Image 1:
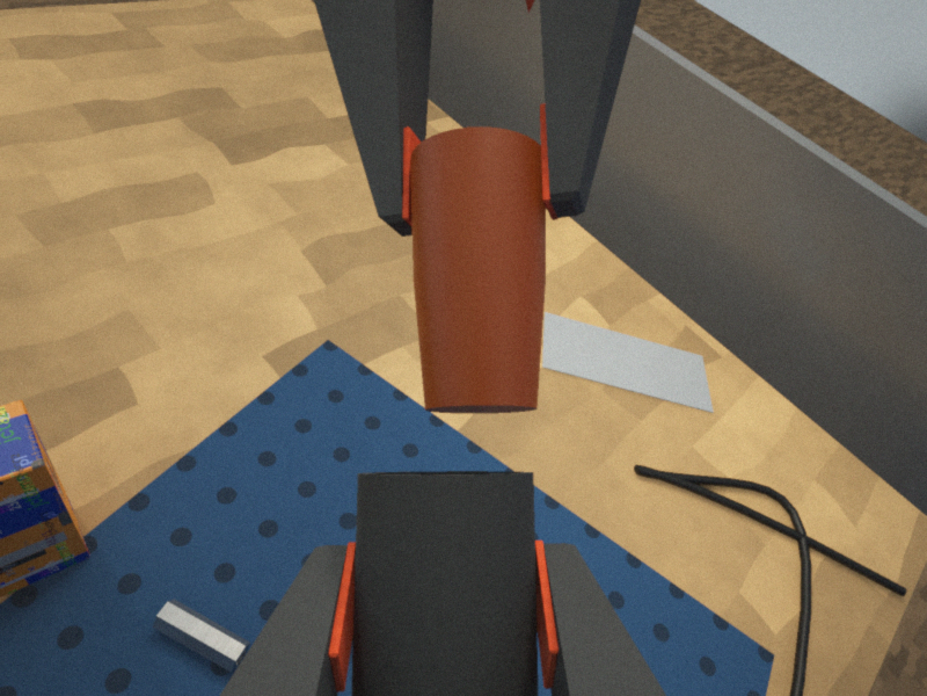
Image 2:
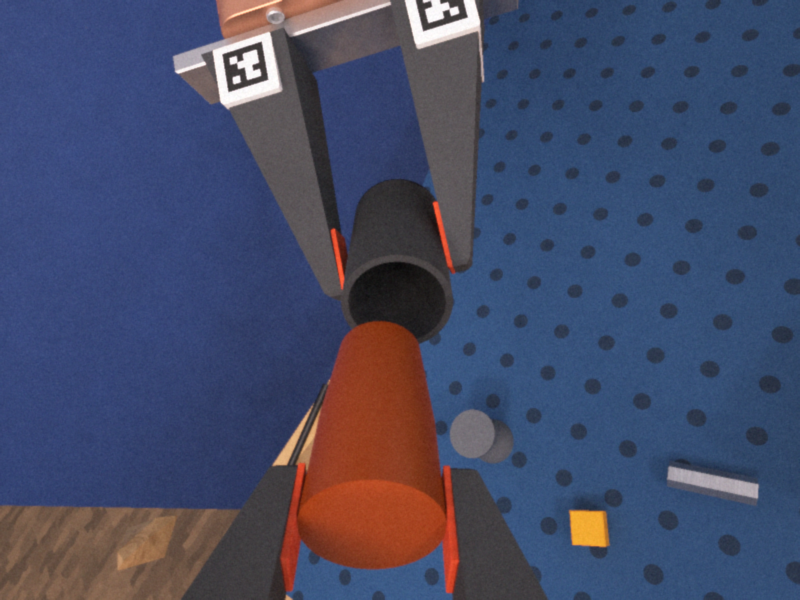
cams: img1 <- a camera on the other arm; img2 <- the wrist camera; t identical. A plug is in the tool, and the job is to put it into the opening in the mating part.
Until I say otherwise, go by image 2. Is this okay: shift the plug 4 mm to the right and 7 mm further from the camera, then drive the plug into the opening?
No. That move goes the wrong way. Shift the plug 4 mm to the right and 7 mm nearer to the camera. Then guide it straight in.
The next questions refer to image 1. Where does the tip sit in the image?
[481, 409]
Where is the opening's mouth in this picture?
[446, 472]
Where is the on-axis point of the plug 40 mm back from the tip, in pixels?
[478, 188]
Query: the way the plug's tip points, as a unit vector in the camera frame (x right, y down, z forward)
[0.01, 0.98, -0.17]
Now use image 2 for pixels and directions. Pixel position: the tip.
[380, 353]
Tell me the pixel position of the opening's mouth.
[397, 304]
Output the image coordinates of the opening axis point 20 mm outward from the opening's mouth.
[396, 356]
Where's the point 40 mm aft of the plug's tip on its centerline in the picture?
[373, 501]
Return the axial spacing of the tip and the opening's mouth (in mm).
10 mm
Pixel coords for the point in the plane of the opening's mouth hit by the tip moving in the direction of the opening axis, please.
[381, 327]
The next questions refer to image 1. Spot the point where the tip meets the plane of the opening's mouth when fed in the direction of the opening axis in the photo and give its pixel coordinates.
[481, 471]
